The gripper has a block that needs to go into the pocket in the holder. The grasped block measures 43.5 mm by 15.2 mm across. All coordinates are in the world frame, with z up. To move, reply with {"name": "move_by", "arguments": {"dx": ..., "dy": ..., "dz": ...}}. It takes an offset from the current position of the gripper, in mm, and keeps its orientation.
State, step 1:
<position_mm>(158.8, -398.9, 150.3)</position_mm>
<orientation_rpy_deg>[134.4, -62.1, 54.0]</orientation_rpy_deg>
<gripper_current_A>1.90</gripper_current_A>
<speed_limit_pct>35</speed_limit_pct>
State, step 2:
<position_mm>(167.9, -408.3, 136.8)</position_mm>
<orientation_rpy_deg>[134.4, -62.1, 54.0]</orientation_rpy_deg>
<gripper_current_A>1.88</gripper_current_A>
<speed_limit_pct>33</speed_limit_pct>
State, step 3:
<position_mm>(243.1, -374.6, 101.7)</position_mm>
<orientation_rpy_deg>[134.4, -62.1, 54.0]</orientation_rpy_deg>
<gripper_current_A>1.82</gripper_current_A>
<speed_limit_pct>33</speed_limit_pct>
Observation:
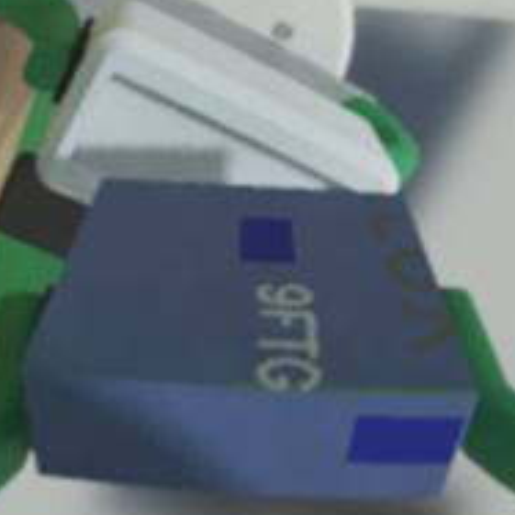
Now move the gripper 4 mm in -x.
{"name": "move_by", "arguments": {"dx": -4.0, "dy": 0.0, "dz": 0.0}}
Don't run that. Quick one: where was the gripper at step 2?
(167.9, -408.3, 136.8)
